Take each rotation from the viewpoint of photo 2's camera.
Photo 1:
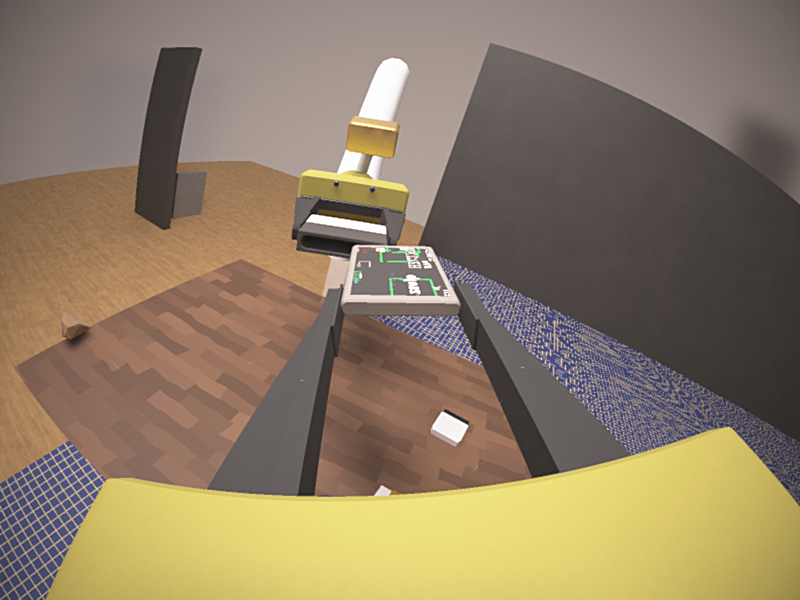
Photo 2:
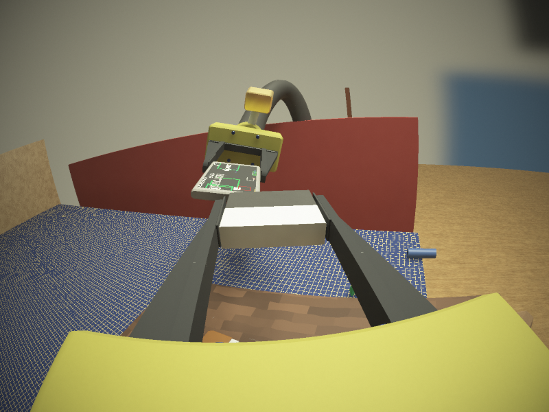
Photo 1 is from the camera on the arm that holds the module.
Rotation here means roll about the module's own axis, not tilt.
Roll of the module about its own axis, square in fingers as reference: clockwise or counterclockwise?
counterclockwise
